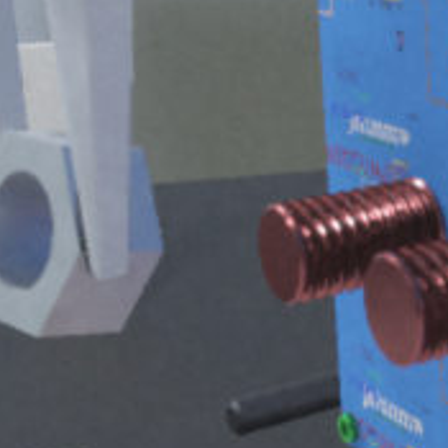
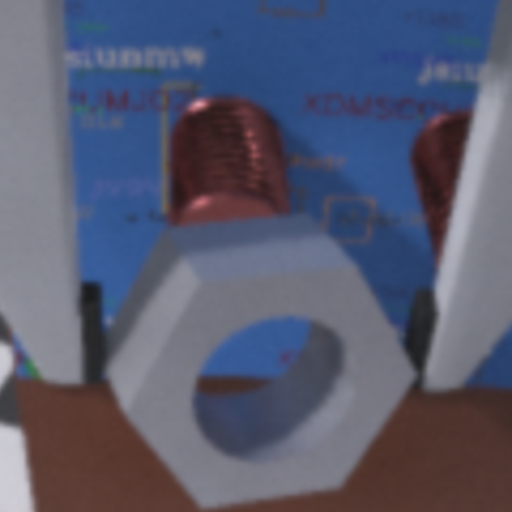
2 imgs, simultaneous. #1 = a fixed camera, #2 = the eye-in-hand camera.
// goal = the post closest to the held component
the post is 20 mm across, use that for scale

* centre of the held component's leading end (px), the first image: [102, 230]
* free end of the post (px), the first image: [278, 255]
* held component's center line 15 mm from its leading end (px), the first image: [29, 231]
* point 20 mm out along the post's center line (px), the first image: [180, 275]
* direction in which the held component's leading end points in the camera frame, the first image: [0.69, 0.07, 0.72]
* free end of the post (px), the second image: [230, 243]
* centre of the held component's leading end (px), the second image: [235, 329]
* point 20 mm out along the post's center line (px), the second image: [234, 324]
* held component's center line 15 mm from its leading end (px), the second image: [270, 383]
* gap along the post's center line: 33.7 mm
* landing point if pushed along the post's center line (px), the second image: [228, 188]
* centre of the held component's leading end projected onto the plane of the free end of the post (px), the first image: [273, 199]
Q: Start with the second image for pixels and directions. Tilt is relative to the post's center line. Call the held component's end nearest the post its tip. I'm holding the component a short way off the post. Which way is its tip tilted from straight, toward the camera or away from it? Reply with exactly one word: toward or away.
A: away
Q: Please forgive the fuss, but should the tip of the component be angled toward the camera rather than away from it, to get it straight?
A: Yes
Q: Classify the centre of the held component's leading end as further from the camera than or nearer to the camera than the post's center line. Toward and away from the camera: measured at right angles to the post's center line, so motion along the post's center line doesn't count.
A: nearer
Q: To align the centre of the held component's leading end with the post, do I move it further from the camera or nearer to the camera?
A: further
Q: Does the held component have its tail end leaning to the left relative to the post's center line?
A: no
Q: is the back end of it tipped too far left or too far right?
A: right
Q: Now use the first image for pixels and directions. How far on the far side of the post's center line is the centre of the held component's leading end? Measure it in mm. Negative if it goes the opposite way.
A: -2.2
